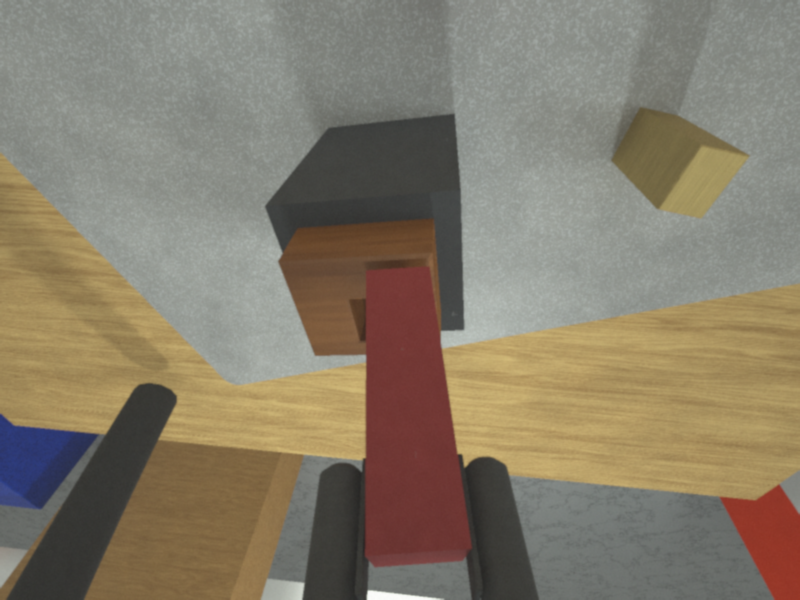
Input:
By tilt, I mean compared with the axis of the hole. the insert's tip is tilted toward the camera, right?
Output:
yes

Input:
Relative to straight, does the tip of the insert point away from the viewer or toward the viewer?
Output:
toward

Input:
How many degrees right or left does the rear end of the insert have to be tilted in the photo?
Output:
10° left.

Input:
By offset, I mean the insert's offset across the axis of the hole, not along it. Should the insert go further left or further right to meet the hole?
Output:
left

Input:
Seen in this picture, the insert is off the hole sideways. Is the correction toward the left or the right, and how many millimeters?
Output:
Toward the left, 4.3 mm

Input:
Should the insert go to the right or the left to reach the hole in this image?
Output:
The left

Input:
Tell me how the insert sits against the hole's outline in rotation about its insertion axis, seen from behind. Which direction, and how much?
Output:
Clockwise, 5 degrees

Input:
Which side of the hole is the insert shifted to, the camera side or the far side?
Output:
The camera side, 22.7 mm.
